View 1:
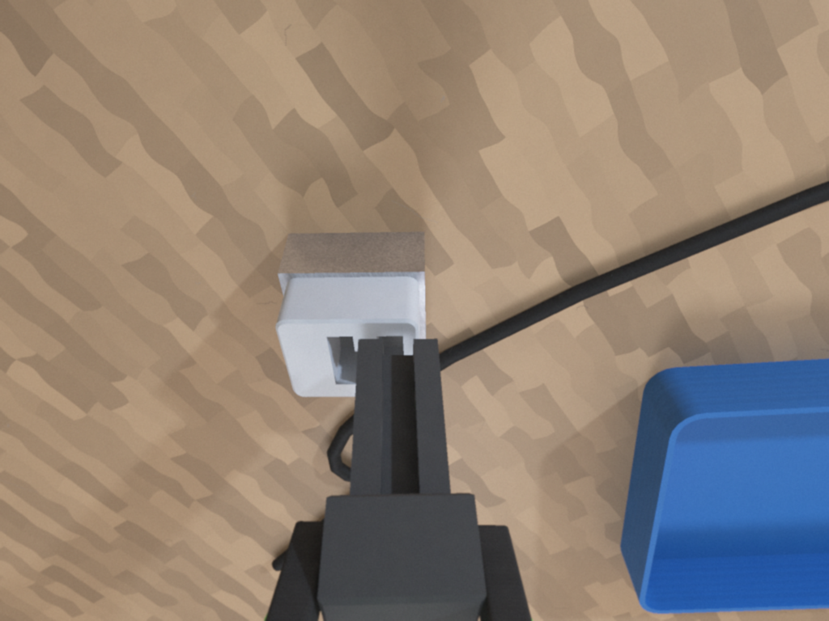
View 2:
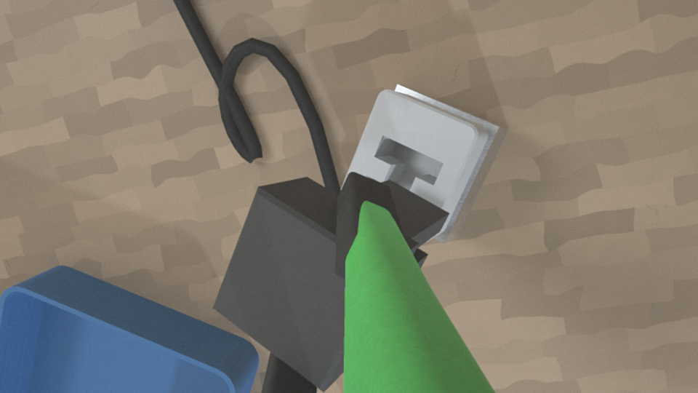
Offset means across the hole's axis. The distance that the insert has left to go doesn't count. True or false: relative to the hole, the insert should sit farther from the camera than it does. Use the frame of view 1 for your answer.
True
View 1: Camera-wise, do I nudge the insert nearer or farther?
farther
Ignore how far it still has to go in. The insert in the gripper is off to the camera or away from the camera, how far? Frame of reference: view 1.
To the camera, 12 mm.
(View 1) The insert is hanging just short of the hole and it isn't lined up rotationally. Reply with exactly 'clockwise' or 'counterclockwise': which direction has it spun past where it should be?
clockwise
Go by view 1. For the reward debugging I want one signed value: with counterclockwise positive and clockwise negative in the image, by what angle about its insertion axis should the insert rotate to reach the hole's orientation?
3°
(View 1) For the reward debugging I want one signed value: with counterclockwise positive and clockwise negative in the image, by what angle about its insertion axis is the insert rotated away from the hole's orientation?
-3°
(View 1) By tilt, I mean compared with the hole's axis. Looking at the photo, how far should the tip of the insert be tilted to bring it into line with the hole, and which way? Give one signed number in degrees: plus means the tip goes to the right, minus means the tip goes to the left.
3°
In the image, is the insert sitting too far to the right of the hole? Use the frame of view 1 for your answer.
Yes
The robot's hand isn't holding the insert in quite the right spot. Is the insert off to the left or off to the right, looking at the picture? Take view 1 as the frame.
It's off to the right.
